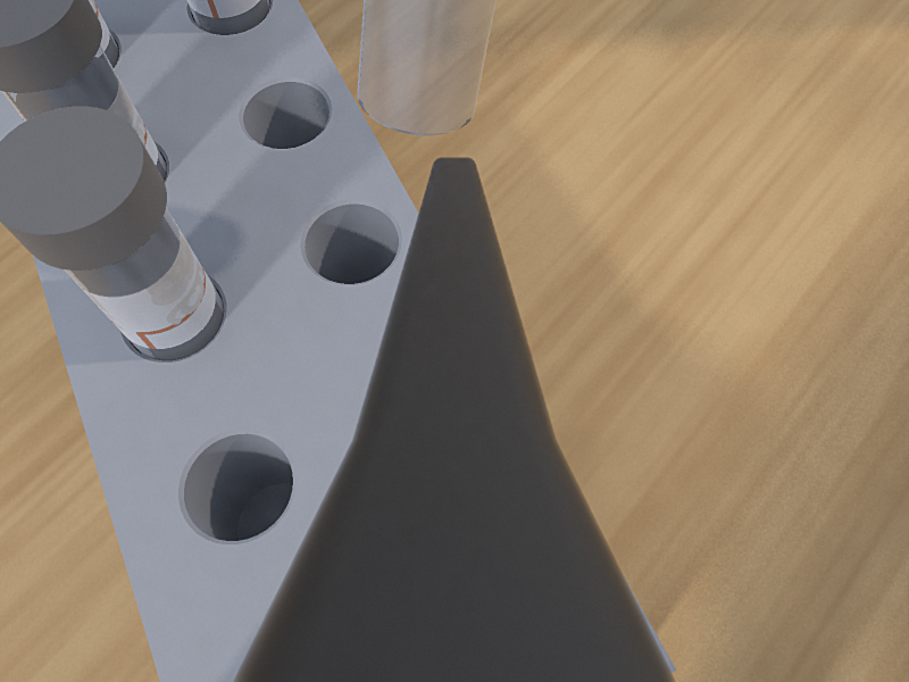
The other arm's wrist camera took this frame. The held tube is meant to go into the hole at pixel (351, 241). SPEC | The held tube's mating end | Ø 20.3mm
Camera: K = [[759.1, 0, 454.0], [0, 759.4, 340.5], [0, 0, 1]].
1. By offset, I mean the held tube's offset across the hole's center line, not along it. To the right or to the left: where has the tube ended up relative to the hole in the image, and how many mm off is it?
To the right, 16 mm

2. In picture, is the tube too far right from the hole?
Yes

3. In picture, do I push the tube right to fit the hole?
No

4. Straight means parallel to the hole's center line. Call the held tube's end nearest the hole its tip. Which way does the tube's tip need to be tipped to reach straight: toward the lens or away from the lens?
Away from the lens, by 17°.

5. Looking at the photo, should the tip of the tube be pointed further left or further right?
It should be pointed further right.

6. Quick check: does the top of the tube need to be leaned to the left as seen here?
Yes.
